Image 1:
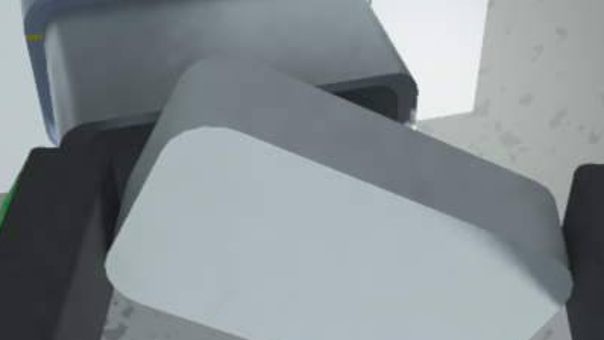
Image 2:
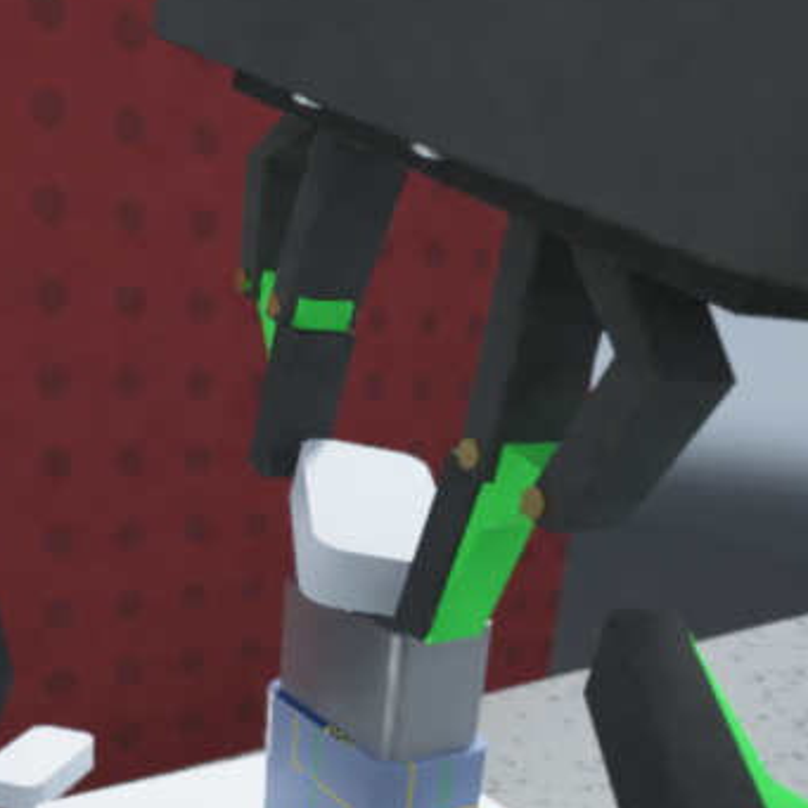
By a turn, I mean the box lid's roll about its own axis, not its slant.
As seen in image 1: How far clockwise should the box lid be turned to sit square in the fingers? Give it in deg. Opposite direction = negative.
-26
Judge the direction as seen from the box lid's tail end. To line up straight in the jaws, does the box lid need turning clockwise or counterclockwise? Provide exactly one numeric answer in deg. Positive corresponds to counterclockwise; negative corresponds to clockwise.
26
